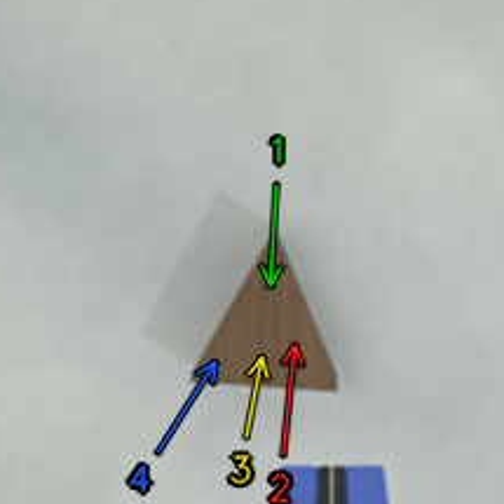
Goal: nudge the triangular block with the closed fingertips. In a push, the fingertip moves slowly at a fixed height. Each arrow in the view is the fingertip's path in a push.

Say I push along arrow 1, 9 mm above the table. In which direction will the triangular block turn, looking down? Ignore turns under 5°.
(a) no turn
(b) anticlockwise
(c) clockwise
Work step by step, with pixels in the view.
The push goes from (276, 184) to (270, 285).
In the view, it goes mostly down.
The center of mass is at (267, 331).
The push's line passes through the center of mass.
Pushing down, through the center of mass, slides it with almost no turn.
Answer: a
